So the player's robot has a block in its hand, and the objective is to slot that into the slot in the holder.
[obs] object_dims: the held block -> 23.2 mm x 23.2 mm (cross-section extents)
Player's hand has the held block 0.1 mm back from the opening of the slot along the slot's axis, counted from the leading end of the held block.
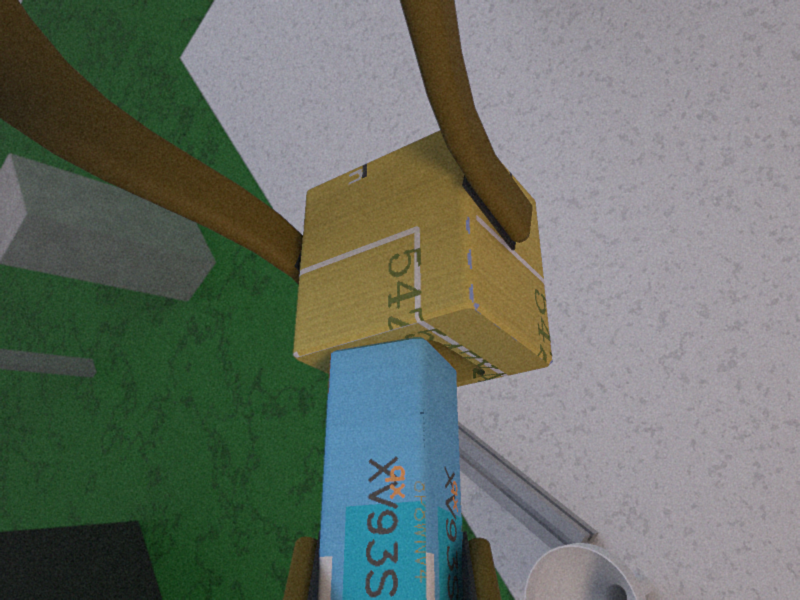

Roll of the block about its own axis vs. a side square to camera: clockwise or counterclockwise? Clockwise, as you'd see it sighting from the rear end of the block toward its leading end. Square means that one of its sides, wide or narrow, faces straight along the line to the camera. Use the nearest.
Counterclockwise

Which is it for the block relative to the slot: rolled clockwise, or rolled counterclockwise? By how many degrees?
Clockwise, 12°

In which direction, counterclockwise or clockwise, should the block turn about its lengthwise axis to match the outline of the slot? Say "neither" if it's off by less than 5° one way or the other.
Counterclockwise

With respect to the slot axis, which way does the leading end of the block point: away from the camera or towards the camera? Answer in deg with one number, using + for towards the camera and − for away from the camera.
0

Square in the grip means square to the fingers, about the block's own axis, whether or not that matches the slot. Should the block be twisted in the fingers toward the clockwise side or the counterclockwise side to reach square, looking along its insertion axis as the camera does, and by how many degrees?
the clockwise side, 24 degrees

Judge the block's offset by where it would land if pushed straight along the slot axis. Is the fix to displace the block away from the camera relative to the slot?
Yes

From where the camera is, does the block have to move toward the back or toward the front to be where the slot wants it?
back
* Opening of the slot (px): (412, 369)
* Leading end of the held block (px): (394, 360)
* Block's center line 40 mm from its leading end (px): (393, 543)
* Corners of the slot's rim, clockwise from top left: (330, 363), (430, 336), (491, 374), (398, 395)
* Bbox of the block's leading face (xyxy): [331, 335, 454, 381]
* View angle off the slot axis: 69°
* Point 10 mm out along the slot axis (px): (413, 409)
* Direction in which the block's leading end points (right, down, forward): [0.00, -0.89, 0.46]
